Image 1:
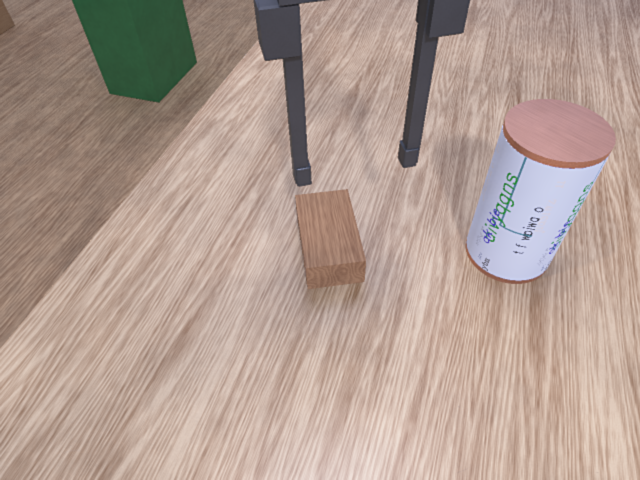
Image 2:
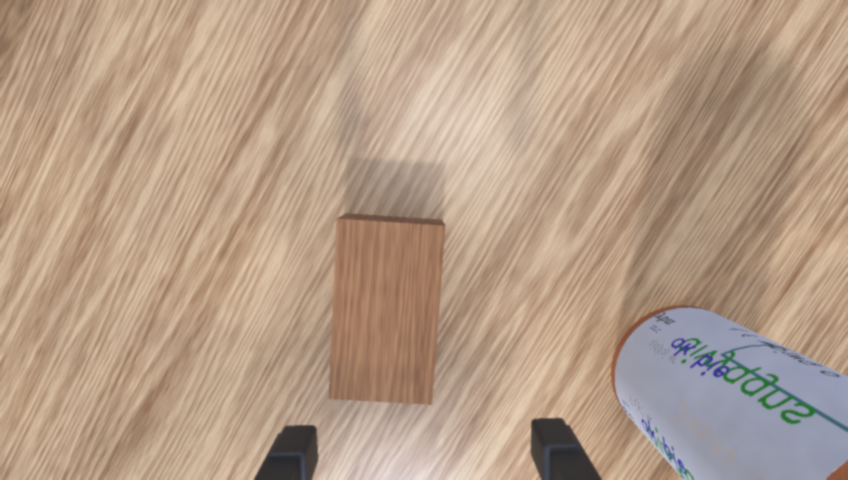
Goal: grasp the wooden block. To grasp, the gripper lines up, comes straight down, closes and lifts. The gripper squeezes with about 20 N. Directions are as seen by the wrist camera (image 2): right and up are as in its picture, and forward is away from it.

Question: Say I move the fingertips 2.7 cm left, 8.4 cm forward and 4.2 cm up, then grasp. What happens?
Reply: A finger hits the wooden block on the way in.
